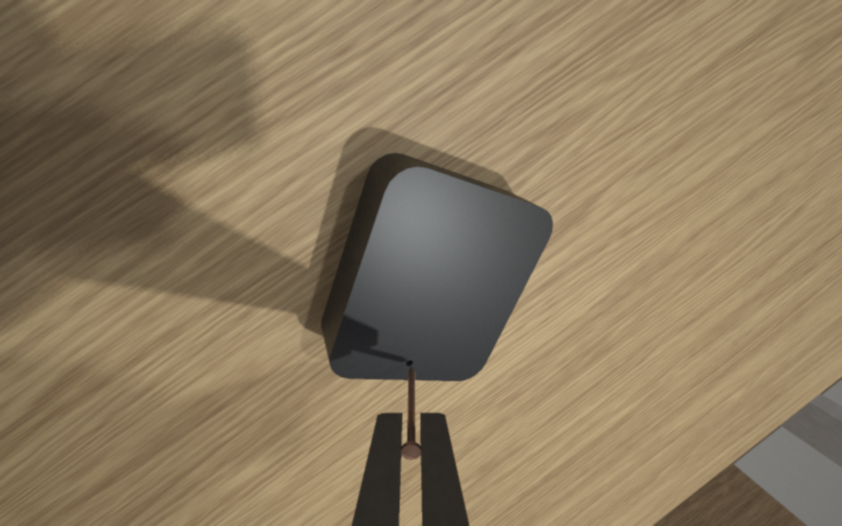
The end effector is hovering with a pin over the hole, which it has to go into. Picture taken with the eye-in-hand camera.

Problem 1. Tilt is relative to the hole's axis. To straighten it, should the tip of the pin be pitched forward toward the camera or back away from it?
The tip should be pitched forward toward the camera.
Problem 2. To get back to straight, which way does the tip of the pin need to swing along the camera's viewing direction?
Toward the camera
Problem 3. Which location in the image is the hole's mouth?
(409, 363)
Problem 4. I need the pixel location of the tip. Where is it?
(411, 366)
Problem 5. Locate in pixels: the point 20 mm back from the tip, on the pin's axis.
(411, 417)
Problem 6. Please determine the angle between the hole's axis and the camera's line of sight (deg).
47
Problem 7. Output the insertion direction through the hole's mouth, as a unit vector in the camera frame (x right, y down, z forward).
[-0.36, -0.44, 0.82]
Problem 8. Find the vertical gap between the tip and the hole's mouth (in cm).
0.2
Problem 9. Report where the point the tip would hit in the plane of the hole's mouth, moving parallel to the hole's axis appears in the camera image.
(409, 362)
